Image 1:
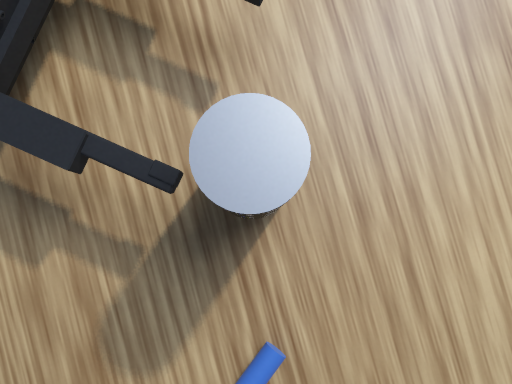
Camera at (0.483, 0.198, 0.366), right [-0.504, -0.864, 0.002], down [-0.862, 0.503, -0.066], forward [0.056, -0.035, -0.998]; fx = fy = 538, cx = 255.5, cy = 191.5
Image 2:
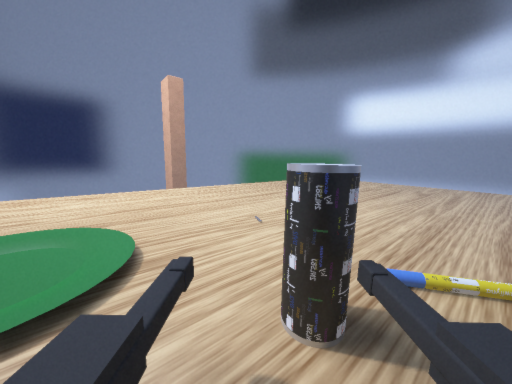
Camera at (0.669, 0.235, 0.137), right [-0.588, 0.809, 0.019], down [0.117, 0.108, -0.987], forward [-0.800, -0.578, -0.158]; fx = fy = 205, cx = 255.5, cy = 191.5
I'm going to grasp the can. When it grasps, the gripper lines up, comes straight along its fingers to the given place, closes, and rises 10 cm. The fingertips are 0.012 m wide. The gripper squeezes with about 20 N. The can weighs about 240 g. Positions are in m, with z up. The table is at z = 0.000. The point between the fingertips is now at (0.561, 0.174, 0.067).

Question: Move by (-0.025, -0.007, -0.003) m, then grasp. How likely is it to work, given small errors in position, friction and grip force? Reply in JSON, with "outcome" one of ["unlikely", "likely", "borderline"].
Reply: {"outcome": "unlikely"}
